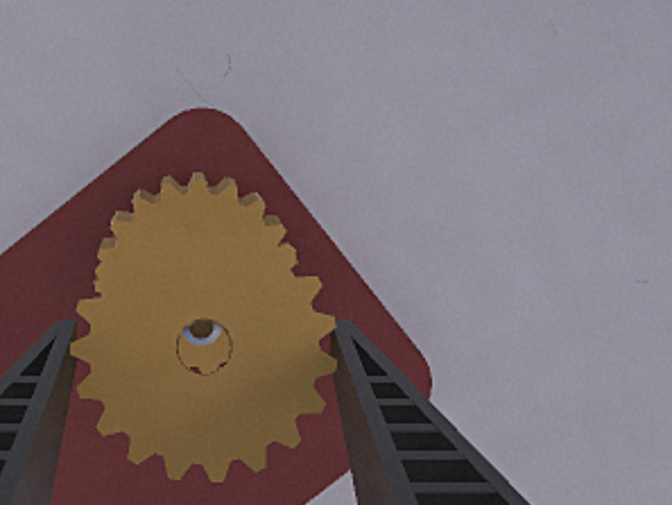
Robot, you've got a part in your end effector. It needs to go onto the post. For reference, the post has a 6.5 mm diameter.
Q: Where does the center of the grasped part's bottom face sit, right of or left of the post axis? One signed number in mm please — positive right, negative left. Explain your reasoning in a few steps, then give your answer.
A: Leading end at (204, 347), post at (201, 326)
Gap along the axis ≈ 4.9 mm
Pushed straight on, it lands at (203, 339)
Its miss has a component of 2.0 px right
Scale that way ≈ 6.47 px/mm
Offset = 2.0 / 6.47 = 0.3 mm
Final answer: +0.3
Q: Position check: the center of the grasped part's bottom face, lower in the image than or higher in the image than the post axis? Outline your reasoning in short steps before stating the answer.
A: Leading end at (204, 347), post at (201, 326)
Gap along the axis ≈ 4.9 mm
Pushed straight on, it lands at (203, 339)
Its miss has a component of 12.9 px down in the image
Scale that way ≈ 6.33 px/mm
Offset = 12.9 / 6.33 = 2.0 mm
Final answer: lower
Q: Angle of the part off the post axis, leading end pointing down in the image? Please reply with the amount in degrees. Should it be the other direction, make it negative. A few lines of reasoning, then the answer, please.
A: Leading end at (204, 347)
10 mm back along its center line: (204, 346)
If it were straight, that would be at (205, 364)
The difference has a component of 17.5 px up in the image
At about 6.84 px/mm, that's 17.5 / 6.84 = 2.6 mm
Its tail end leans asin(2.6 / 10) = 15° that way, so its leading end points down in the image
Final answer: +15
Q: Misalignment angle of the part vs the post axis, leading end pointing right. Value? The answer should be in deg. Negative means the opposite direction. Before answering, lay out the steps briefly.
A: Leading end at (204, 347)
10 mm back along its center line: (204, 346)
If it were straight, that would be at (205, 364)
The difference has a component of 1.7 px left
At about 7.01 px/mm, that's 1.7 / 7.01 = 0.2 mm
Its tail end leans asin(0.2 / 10) = 1° that way, so its leading end points right
Final answer: +1
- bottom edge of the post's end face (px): (201, 339)
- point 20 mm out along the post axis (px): (204, 360)
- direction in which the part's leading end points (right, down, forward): [0.00, 0.12, 0.99]
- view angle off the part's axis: 1°
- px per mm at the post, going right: 6.5
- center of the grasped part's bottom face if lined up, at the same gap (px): (202, 334)
